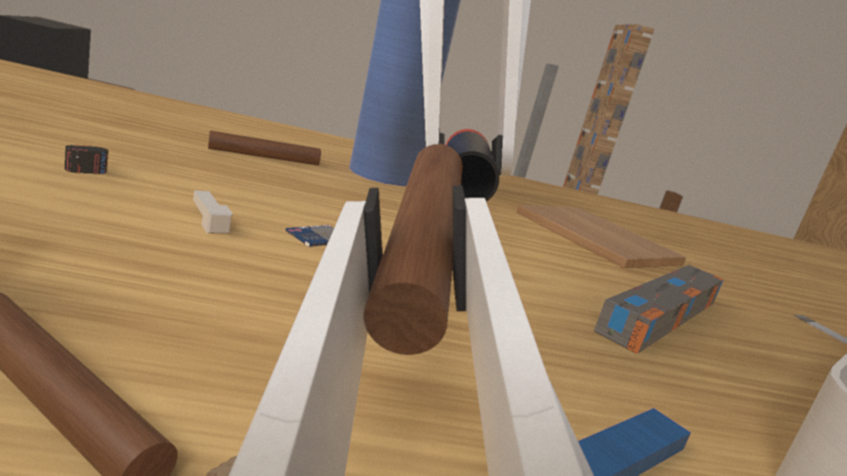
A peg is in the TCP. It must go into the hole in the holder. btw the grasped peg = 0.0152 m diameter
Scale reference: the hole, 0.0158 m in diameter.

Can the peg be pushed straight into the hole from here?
Not yet. Tilt the peg's rear end 3° right and 6° up in the image, pivoting on its tip. Shift the peg 10.6 mm right and 4.0 mm down in the image. Then guide it straight in.
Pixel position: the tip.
(438, 167)
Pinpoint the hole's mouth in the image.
(471, 179)
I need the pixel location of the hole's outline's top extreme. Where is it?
(471, 154)
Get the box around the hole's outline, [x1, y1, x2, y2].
[446, 154, 495, 202]
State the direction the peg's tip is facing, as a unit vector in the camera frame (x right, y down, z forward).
[0.09, -0.41, 0.91]
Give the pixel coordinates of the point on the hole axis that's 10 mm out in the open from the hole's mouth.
(472, 186)
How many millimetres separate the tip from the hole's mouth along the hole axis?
Unclear from nearly end-on: probably 0 to 13 mm. A look from the side would help.
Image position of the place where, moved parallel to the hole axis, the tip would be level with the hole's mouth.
(438, 166)
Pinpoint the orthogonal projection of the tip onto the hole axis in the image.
(471, 179)
